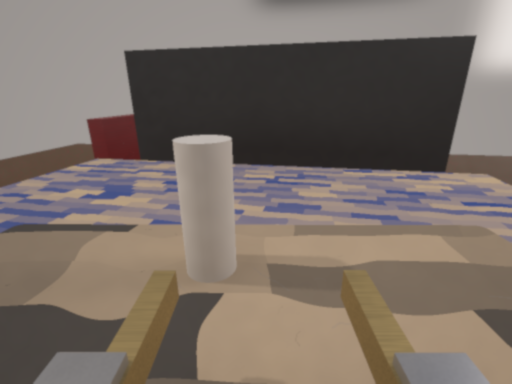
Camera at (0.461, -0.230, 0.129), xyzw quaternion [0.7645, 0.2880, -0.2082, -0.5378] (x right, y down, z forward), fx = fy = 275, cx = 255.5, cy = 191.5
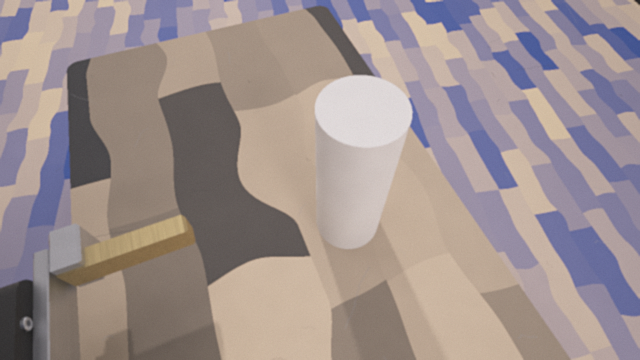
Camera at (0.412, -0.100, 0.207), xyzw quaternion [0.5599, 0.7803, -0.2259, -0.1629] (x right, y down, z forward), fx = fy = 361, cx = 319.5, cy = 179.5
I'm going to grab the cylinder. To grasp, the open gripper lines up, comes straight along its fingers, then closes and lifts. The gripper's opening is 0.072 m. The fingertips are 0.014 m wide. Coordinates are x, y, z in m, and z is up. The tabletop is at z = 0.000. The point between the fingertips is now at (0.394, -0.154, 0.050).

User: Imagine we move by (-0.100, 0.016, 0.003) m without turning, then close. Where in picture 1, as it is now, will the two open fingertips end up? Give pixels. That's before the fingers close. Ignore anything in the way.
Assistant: (117, 208) and (218, 207)

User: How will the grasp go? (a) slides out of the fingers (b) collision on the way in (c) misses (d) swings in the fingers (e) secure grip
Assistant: b
